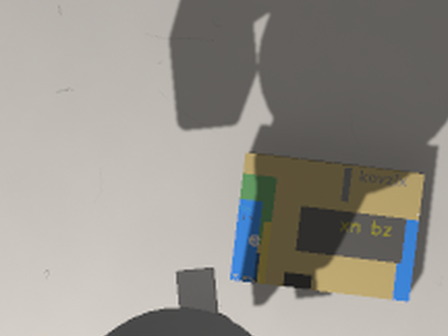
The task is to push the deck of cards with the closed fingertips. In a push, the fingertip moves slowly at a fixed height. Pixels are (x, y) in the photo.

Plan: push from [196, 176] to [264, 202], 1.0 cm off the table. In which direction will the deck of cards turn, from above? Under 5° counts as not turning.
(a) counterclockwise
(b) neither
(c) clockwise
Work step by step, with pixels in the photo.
In the photo, it goes mostly right.
The center of mass is at [327, 225].
The push's line passes through the center of mass.
Pushing right, through the center of mass, slides it with almost no turn.
Answer: b
